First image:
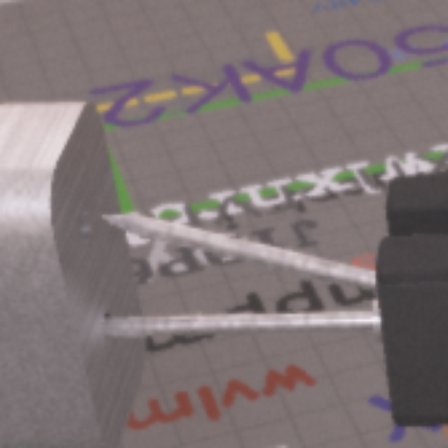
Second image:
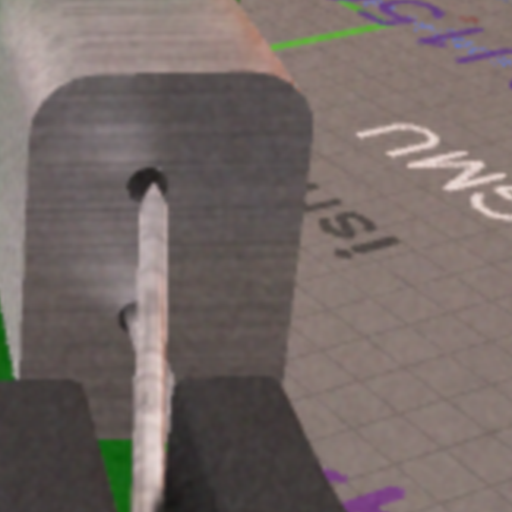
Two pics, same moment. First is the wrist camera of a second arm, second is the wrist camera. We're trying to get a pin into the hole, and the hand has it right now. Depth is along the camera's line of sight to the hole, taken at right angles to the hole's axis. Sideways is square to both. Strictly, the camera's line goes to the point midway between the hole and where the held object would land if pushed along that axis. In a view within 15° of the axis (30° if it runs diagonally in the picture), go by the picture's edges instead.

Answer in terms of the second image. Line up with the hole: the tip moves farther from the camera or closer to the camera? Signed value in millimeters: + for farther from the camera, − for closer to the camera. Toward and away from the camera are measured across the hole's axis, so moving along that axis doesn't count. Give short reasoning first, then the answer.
The second image: tip at (154, 184), hole at (147, 185)
The first image: tip at (102, 216), hole at (85, 227)
Let g be the gap along the axis, d the offset away from the second image's camera, and s the offset to the right in the second image
s ≈ 0.5 mm
In the second image it looks 0.1 mm out along the axis: 0.52 g + 0.86 d = 0.1
In the first image it looks 1.7 mm out along the axis: 0.96 g + 0.23 d + 0.16 s = 1.7
Solving: g = 1.9 mm, d = -1.1 mm
So: 1.1

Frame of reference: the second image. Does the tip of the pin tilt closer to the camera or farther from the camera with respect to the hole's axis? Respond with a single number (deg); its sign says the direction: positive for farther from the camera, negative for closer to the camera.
-4

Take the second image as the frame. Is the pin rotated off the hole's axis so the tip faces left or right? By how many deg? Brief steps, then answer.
Tip at (154, 184)
30 mm back along its center line: (148, 499)
If it were straight, that would be at (264, 438)
The difference has a component of 132.1 px left
At about 17.41 px/mm, that's 132.1 / 17.41 = 7.6 mm
Its rear end leans asin(7.6 / 30) = 15° that way, so its tip points right
So: 15 degrees right
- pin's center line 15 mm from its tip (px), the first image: (248, 251)
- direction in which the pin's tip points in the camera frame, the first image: [-0.97, -0.23, 0.07]
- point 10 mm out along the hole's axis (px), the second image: (176, 253)
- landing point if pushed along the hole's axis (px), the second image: (148, 172)
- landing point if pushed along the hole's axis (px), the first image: (83, 216)
